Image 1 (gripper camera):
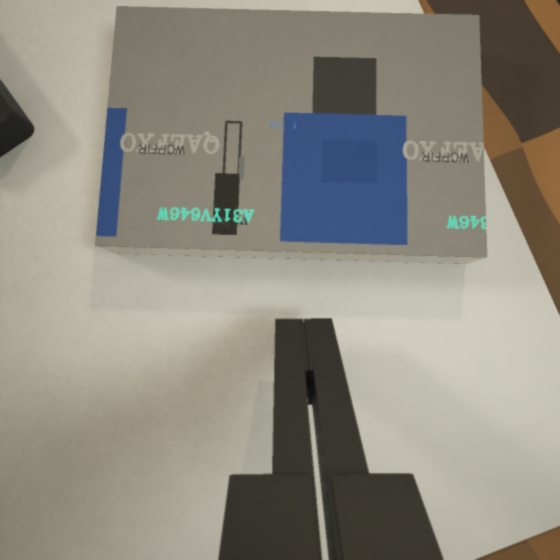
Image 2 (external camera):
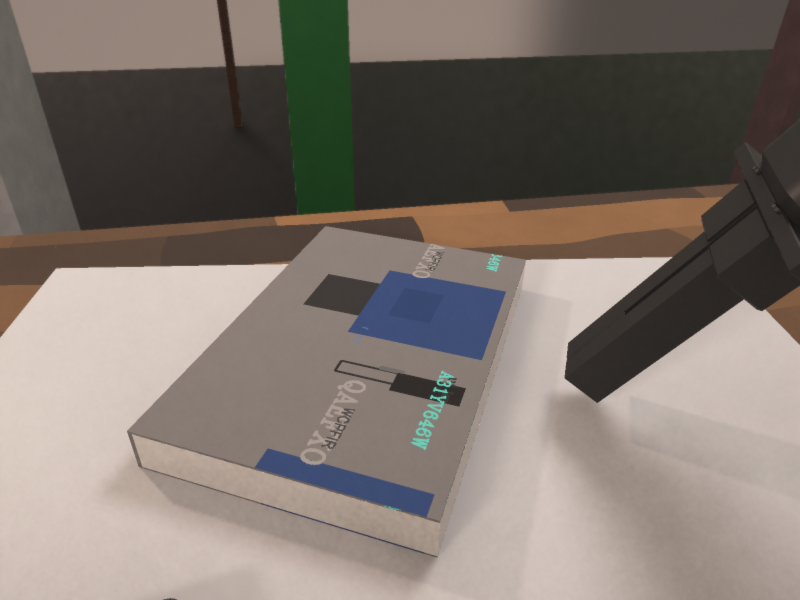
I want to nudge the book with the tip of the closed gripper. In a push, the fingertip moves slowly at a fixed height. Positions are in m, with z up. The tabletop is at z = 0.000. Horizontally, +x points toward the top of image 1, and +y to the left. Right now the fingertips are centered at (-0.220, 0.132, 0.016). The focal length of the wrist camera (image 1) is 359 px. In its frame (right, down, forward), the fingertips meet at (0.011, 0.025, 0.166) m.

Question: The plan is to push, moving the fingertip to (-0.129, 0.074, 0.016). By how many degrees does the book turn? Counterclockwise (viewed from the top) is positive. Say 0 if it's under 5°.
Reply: 32
